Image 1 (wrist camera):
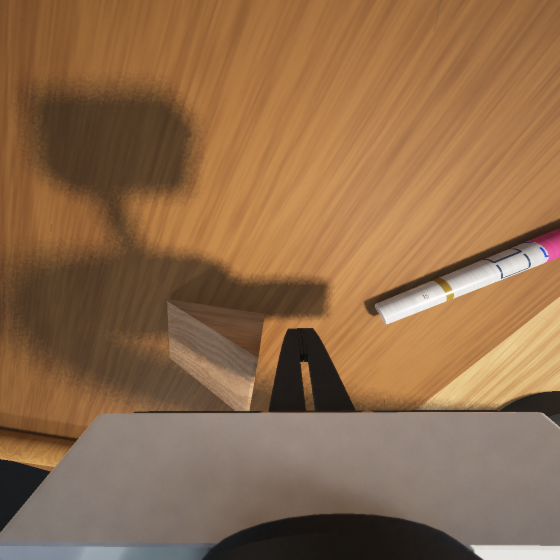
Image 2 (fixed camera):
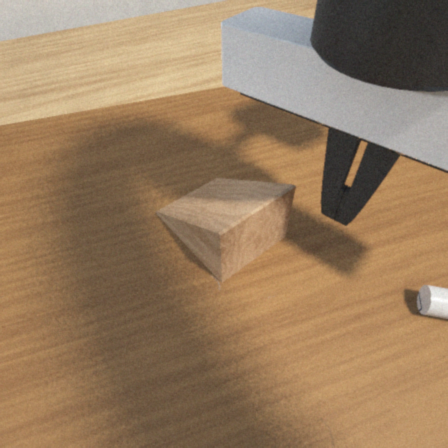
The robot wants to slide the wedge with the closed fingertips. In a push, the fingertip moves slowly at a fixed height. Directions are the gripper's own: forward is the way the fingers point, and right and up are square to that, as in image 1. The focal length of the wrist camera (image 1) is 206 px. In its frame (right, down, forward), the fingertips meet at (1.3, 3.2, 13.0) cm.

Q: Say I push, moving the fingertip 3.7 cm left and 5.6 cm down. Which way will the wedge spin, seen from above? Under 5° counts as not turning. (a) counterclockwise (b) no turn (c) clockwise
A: c
